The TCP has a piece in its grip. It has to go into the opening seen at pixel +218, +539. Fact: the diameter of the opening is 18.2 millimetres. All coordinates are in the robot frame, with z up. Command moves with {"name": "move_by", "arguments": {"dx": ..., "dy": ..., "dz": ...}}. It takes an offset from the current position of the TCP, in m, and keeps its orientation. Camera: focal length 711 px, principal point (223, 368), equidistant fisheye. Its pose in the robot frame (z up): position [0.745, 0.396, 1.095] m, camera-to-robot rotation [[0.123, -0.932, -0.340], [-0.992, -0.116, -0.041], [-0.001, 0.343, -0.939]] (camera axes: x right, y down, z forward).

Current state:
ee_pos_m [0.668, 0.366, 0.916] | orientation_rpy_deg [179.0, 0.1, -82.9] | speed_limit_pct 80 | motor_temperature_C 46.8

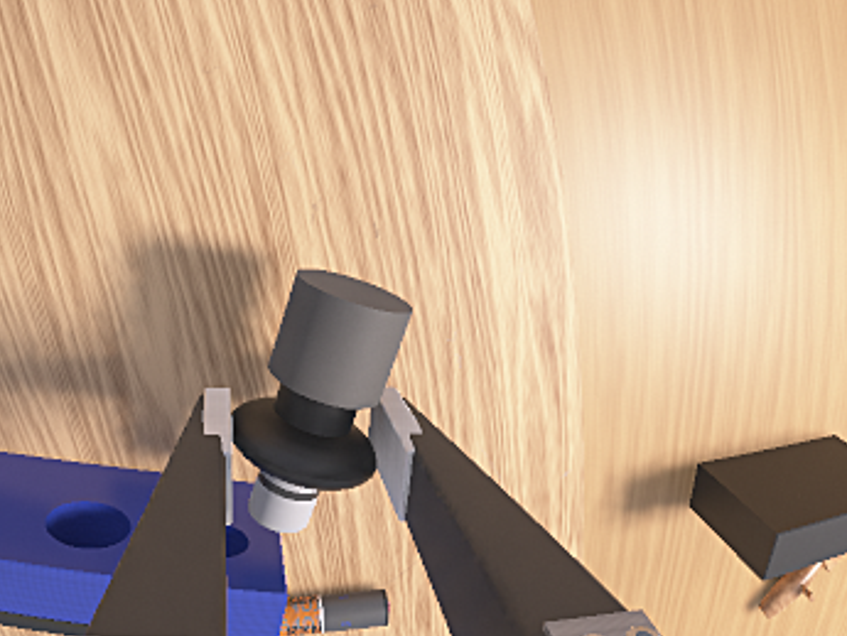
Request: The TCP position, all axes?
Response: [0.668, 0.366, 0.916]
